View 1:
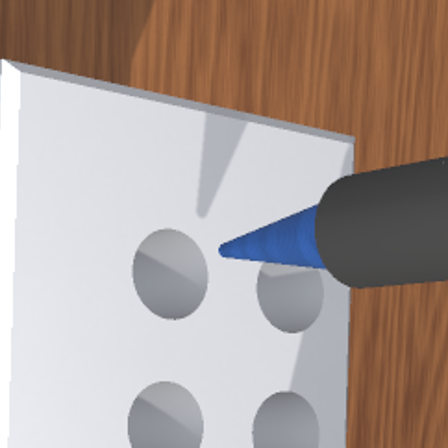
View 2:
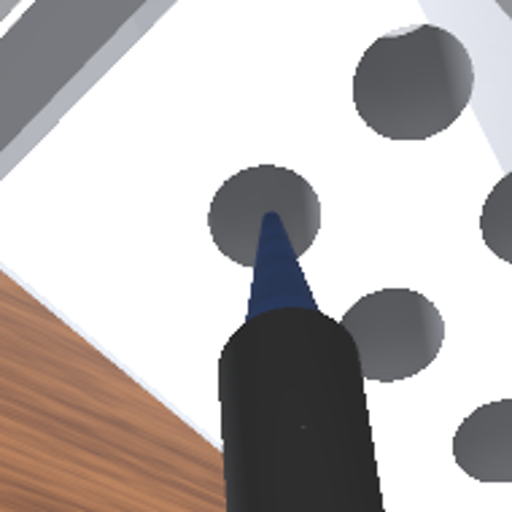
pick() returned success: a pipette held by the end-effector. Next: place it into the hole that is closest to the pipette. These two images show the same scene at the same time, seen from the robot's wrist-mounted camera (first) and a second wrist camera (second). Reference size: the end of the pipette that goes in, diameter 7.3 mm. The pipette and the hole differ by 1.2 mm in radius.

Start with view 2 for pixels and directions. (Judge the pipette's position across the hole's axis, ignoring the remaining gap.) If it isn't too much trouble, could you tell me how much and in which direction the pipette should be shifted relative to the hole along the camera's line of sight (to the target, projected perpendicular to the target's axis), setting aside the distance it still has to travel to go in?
3.2 mm away from the camera
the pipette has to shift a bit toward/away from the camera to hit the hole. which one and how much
away, 3.2 mm
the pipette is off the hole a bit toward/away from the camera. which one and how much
toward, 3.2 mm
